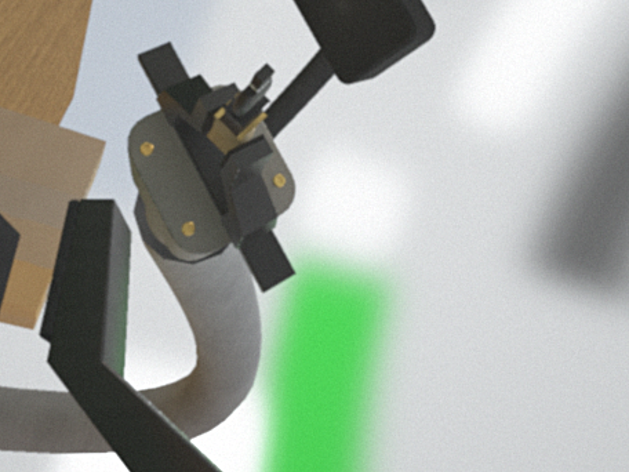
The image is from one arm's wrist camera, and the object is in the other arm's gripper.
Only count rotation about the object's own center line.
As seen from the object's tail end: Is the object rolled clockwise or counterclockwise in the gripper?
Clockwise

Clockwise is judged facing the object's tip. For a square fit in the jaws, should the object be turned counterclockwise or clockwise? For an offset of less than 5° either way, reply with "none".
Clockwise

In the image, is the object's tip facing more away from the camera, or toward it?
Toward
